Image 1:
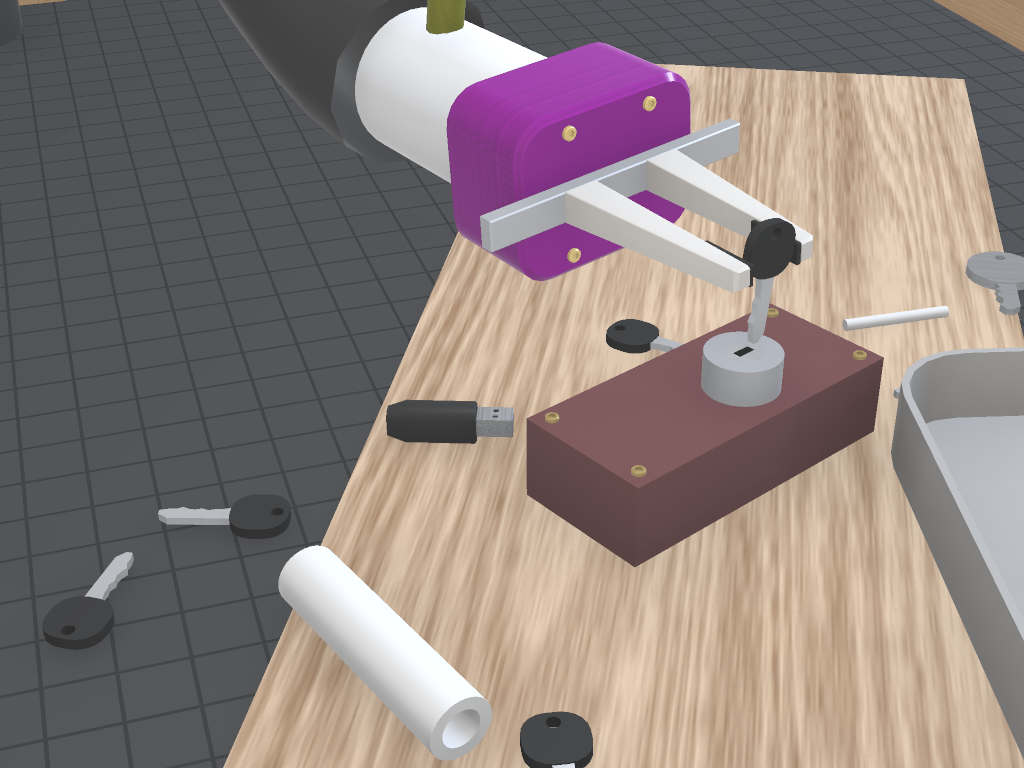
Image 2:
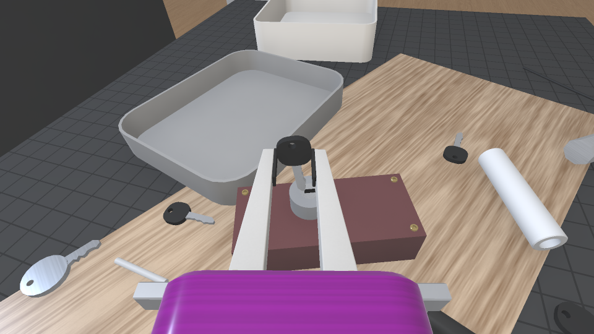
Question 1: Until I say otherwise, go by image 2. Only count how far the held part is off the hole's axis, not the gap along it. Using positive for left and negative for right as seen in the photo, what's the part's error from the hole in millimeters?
+4 mm
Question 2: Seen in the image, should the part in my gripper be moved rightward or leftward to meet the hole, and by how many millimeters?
Rightward, 4 mm
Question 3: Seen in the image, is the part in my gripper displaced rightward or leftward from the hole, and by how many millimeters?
Leftward, 4 mm
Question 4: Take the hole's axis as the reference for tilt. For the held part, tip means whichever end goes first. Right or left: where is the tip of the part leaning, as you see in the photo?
right
